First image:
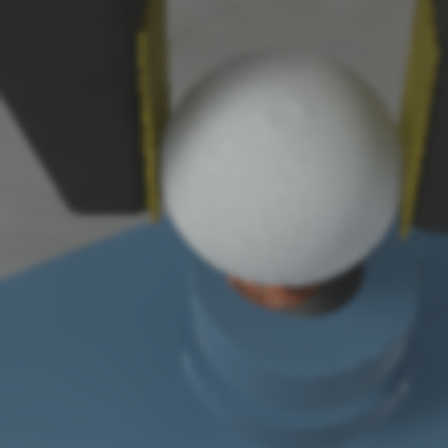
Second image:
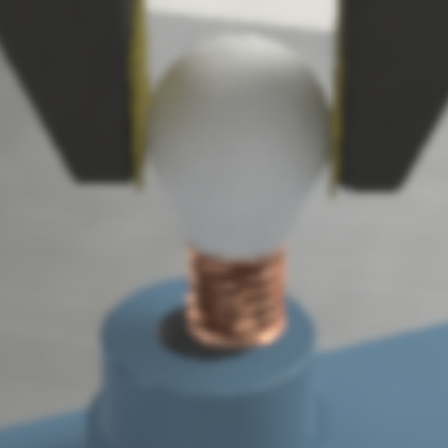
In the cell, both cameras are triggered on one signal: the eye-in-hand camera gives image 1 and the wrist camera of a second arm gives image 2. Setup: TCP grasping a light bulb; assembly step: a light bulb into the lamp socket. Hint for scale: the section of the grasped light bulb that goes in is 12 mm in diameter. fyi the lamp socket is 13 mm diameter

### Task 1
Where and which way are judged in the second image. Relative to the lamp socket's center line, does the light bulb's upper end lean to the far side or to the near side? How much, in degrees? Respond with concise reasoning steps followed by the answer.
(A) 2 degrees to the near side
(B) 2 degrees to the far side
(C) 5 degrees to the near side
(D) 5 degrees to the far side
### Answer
If it were straight, the light bulb would be seen about 57° from end-on
It's seen about 62° from end-on
Its upper end leans 62 - 57 = 5° to the far side, so its bottom points to the near side
Answer: D
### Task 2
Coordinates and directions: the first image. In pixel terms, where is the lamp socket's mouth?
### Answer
[307, 265]
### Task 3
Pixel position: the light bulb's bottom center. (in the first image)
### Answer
[277, 261]
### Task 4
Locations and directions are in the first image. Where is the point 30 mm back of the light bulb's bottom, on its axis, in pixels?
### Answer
[283, 146]
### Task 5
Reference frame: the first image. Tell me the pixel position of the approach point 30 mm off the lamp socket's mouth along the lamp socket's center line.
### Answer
[322, 123]
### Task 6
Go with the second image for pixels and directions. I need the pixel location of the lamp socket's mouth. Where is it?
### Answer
[208, 330]
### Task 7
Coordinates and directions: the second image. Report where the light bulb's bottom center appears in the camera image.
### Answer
[236, 326]
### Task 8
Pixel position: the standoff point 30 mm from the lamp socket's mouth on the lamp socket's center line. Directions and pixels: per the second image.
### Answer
[209, 110]
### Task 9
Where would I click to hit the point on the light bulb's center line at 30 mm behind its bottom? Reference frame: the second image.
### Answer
[239, 95]
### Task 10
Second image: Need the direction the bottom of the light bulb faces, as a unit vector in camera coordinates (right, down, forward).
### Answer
[-0.01, 0.94, 0.35]
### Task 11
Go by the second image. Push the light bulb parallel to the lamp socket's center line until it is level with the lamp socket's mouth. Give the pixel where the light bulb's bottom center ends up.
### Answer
[236, 331]
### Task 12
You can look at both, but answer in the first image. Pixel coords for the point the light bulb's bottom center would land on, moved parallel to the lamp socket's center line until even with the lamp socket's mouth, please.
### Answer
[277, 264]
